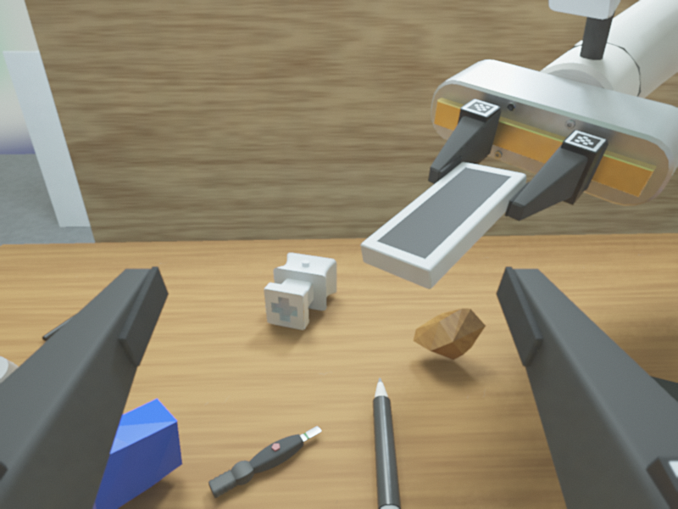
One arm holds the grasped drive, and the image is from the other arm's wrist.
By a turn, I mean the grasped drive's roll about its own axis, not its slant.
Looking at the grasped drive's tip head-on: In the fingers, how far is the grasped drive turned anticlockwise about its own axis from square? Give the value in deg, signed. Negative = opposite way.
11
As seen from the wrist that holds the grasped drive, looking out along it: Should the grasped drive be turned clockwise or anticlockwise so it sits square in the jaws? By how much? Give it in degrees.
11° anticlockwise
